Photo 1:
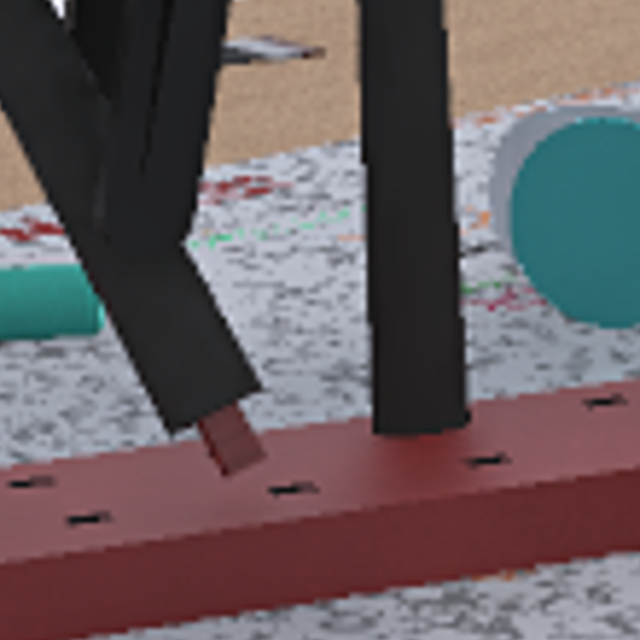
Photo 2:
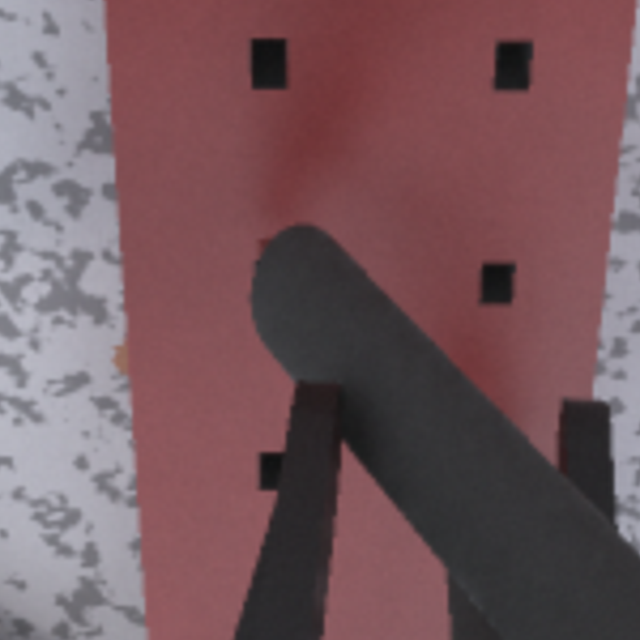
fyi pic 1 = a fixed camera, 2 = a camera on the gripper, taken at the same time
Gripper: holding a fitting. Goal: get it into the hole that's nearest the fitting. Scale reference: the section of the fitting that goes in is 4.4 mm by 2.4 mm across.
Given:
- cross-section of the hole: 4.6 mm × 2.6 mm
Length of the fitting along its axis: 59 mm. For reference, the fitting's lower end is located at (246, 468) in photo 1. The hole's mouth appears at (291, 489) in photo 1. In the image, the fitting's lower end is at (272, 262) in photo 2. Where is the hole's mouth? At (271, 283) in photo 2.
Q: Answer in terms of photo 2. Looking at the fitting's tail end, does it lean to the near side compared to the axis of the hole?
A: yes
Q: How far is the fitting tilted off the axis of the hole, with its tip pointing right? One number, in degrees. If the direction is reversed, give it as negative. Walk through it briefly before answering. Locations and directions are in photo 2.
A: Tip at (272, 262)
30 mm back along its center line: (430, 440)
If it were straight, that would be at (250, 596)
The difference has a component of 168.6 px right
At about 16.29 px/mm, that's 168.6 / 16.29 = 10.3 mm
Its tail end leans asin(10.3 / 30) = 20° that way, so its tip points left
Answer: -20
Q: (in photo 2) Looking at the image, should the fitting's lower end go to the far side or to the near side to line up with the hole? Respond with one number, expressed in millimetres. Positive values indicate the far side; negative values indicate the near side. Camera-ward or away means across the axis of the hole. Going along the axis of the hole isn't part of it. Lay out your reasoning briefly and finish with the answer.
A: Photo 2: tip at (272, 262), hole at (271, 283)
Photo 1: tip at (246, 468), hole at (291, 489)
Let g be the gap along the axis, d the offset away from photo 2's camera, and s the offset to the right in photo 2
s ≈ -0.1 mm
In photo 2 it looks -1.6 mm out along the axis: 0.67 g + 0.74 d = -1.6
In photo 1 it looks 2.4 mm out along the axis: 0.97 g + 0.07 d + 0.22 s = 2.4
Solving: g = 2.8 mm, d = -4.7 mm
Answer: 4.7
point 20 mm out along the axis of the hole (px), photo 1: (281, 296)
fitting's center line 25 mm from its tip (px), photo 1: (130, 250)
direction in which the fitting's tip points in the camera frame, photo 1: [0.47, 0.88, 0.02]
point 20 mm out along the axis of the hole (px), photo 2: (258, 482)
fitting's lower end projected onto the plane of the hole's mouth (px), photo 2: (274, 238)
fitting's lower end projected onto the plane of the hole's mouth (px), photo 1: (247, 495)
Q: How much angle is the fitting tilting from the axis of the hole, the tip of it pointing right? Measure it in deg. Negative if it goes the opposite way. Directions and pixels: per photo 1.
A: 24
